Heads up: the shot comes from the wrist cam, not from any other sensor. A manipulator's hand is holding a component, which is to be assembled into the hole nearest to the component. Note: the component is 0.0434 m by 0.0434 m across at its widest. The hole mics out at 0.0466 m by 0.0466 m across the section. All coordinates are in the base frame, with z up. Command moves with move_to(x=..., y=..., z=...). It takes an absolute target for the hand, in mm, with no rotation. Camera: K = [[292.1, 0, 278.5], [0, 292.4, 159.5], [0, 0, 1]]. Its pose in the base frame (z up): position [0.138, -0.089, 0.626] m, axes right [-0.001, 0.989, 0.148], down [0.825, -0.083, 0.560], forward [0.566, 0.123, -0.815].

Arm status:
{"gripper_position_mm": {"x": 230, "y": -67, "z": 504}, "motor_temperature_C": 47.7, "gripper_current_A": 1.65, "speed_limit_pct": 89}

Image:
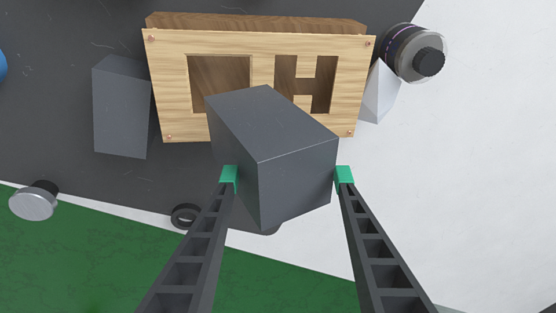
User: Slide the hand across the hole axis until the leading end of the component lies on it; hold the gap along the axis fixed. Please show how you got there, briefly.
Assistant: Now at {"x": 230, "y": -67, "z": 504}
Move by {"x": -8, "y": -13, "z": 0}
x: 230 - 8 = 222
y: -67 - 13 = -80
z: 504 + 0 = 504
So: move_to(x=222, y=-80, z=504)
